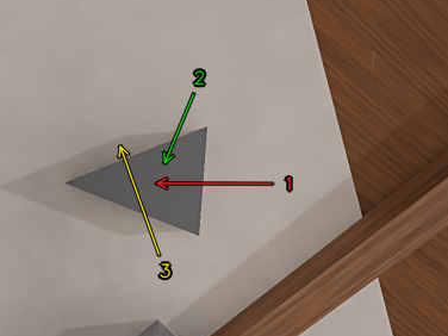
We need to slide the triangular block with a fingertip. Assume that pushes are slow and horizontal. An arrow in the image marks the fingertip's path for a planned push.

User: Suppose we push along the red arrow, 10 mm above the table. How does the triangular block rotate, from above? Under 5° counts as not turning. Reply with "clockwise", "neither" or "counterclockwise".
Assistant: neither

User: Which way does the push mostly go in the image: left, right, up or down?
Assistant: left
